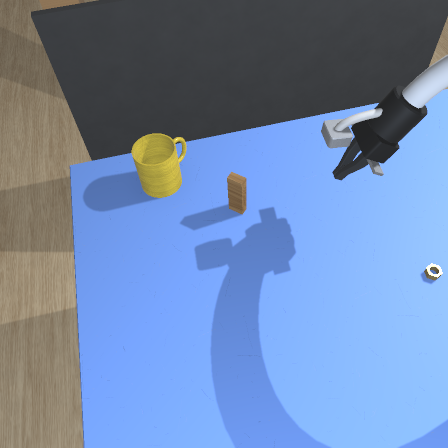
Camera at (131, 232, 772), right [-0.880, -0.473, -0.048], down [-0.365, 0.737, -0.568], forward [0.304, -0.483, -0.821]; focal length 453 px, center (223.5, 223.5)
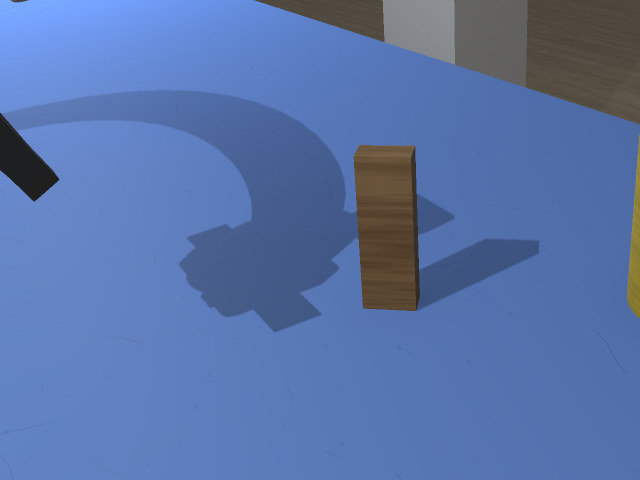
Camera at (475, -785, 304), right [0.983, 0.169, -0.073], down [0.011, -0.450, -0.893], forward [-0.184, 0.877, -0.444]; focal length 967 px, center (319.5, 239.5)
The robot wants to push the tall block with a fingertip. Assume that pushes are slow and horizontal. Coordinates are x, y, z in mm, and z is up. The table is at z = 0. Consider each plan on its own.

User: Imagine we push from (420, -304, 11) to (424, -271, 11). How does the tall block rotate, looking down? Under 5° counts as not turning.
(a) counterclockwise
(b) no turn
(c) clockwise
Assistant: a

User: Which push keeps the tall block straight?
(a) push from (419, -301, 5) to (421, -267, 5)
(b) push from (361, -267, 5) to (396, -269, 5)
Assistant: (b)

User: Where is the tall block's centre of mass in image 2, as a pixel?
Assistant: (388, 229)
